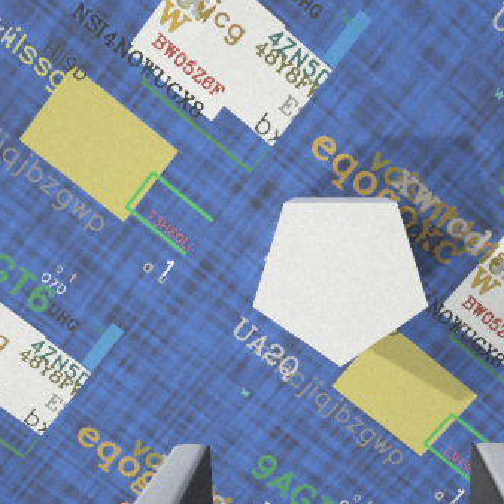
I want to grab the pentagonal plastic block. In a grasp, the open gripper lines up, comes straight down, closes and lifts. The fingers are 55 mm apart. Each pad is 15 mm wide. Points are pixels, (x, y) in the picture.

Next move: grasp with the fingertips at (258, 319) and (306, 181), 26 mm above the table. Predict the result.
It's held firmly, and lifts cleanly.
